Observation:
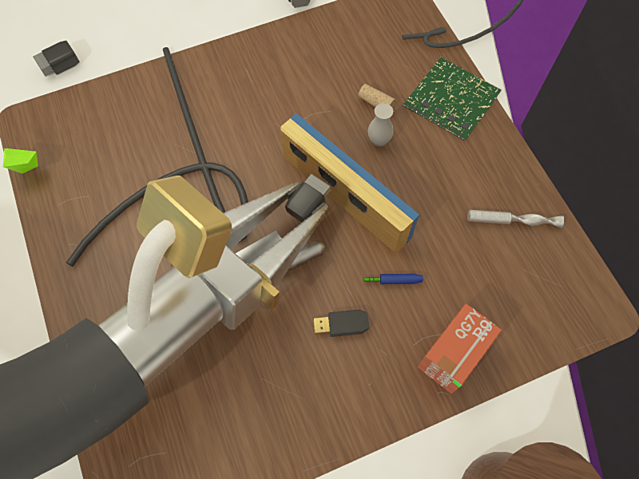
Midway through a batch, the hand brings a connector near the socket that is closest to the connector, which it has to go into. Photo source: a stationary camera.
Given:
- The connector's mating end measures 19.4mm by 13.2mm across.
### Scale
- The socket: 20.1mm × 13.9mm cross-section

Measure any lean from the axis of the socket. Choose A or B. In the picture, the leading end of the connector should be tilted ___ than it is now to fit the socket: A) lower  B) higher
A
